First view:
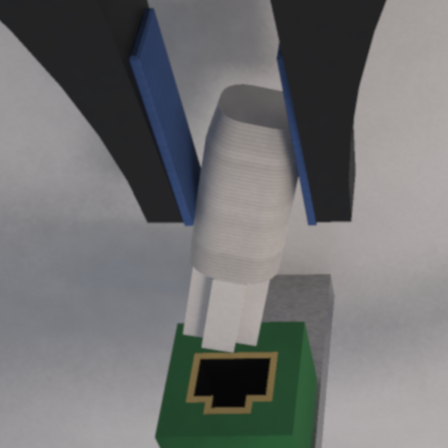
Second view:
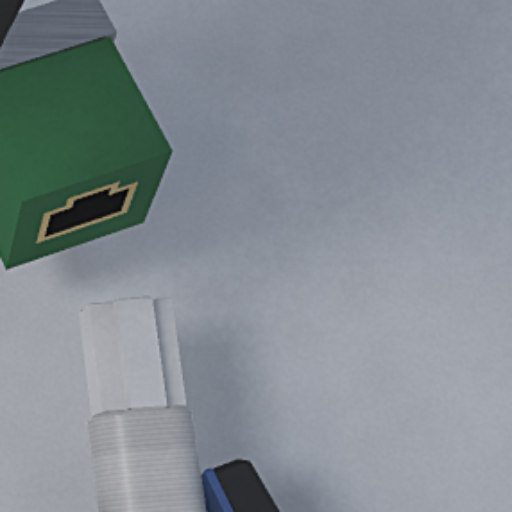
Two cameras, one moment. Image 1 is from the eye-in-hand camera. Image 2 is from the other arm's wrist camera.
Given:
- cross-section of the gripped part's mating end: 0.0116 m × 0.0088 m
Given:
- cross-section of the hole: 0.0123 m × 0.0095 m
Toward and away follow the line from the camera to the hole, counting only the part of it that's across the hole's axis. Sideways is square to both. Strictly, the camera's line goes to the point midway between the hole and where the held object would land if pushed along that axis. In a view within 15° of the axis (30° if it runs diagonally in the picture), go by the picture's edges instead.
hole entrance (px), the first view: (232, 376)
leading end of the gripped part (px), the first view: (222, 326)
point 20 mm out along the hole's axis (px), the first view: (210, 312)
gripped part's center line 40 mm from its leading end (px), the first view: (258, 125)
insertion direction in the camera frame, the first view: [0.00, 0.66, 0.75]
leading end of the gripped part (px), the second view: (124, 304)
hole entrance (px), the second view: (86, 212)
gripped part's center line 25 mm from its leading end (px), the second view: (148, 487)
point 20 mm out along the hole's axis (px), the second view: (147, 334)
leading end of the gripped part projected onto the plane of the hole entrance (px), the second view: (80, 217)
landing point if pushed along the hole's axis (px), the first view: (237, 372)
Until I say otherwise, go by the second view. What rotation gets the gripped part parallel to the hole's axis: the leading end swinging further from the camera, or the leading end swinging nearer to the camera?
further
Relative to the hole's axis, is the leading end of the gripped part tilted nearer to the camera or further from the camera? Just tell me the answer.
nearer
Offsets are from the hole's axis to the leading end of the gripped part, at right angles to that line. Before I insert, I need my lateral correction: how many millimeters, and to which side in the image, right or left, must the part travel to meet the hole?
1 mm, right
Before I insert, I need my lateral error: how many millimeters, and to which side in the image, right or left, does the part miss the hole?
1 mm, left
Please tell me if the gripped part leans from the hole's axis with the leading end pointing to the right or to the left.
right
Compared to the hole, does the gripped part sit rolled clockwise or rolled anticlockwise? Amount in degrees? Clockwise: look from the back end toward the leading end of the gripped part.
clockwise, 0.5°
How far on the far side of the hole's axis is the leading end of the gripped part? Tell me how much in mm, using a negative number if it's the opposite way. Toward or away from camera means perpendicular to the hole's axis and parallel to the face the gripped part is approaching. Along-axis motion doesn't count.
+1
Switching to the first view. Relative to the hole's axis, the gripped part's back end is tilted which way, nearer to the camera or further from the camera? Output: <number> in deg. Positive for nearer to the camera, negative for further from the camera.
-6.6
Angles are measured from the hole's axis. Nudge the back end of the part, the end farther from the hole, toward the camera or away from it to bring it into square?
Toward the camera
